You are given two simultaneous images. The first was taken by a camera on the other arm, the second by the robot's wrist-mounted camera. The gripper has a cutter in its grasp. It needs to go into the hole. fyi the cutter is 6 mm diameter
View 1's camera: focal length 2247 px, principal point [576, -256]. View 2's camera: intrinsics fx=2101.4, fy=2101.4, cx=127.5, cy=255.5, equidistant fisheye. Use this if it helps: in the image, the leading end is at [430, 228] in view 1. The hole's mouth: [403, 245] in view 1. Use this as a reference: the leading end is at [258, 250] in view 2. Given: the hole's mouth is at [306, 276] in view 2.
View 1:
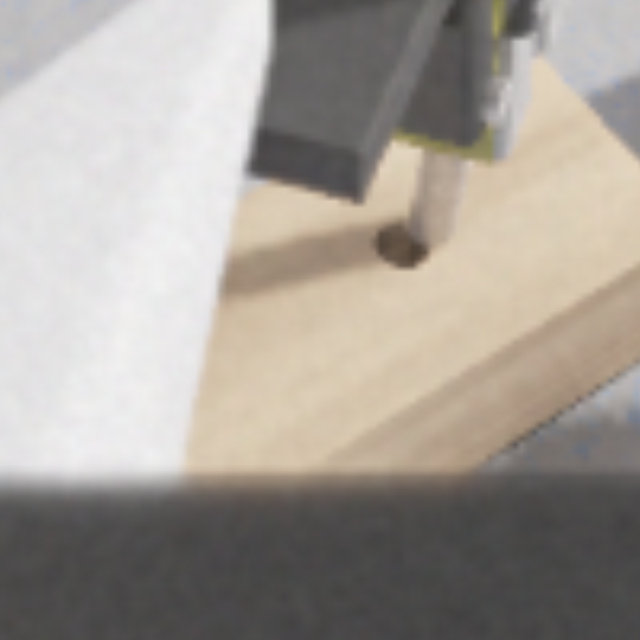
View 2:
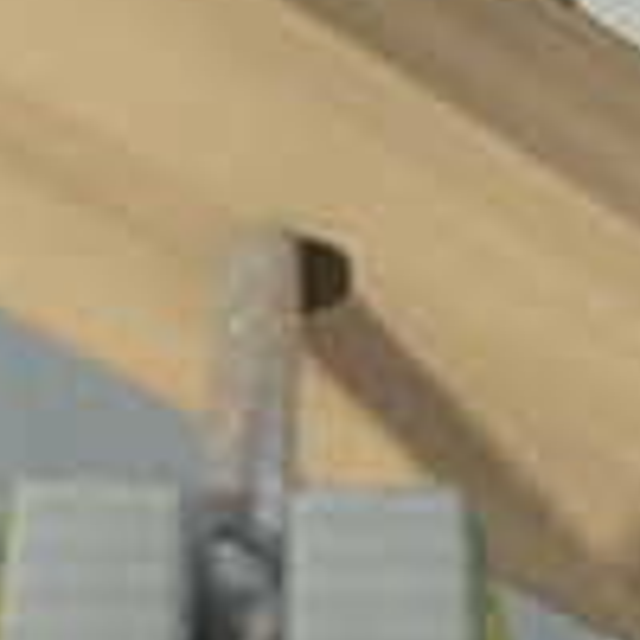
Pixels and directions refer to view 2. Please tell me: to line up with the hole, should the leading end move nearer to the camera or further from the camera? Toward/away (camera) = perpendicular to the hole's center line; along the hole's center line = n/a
further
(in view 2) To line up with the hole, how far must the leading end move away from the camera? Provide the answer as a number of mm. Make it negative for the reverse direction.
2.4
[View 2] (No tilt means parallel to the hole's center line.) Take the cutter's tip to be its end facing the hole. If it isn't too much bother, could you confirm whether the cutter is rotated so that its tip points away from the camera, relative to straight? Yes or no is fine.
No
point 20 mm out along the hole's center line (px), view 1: [430, 140]
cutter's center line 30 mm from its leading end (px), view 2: [243, 569]
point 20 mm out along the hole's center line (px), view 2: [308, 468]
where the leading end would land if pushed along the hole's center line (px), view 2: [258, 248]
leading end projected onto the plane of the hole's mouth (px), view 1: [430, 229]
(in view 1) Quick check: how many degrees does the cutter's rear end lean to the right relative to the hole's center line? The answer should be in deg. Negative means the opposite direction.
-2
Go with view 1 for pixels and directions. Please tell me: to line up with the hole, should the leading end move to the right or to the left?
left
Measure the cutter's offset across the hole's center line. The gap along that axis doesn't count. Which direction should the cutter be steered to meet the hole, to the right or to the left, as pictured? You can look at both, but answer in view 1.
It should be steered to the left.
